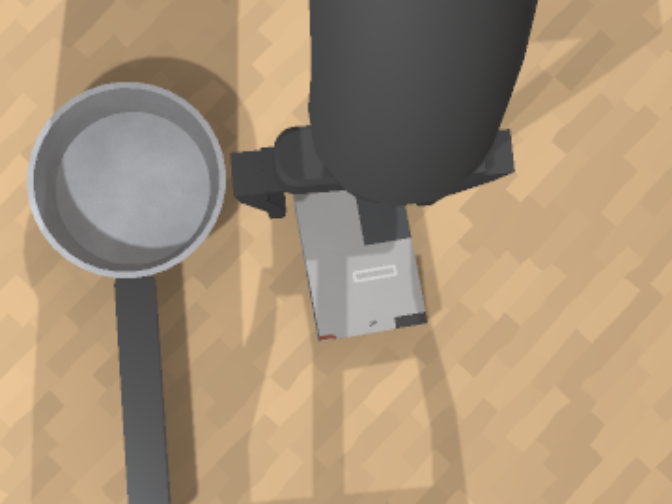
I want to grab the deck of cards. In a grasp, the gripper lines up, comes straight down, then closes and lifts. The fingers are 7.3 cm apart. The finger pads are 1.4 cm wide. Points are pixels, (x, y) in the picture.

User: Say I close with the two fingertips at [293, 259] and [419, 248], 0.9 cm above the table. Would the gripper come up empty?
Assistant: No.
